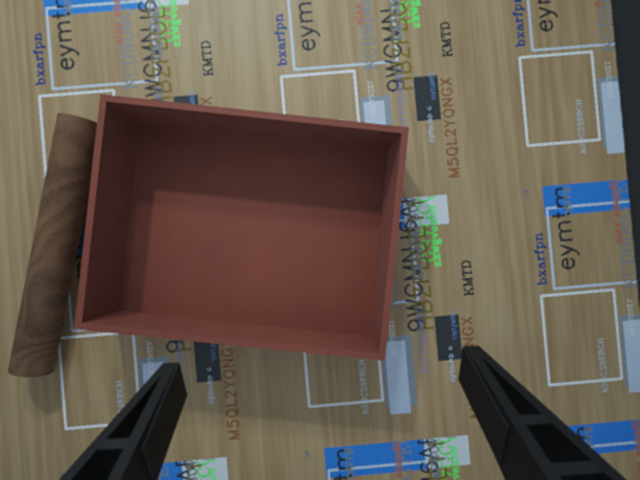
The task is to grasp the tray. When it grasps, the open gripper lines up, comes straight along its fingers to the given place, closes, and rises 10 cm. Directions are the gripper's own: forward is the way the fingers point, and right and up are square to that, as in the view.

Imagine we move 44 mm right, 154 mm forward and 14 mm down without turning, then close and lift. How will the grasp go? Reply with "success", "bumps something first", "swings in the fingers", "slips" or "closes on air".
success
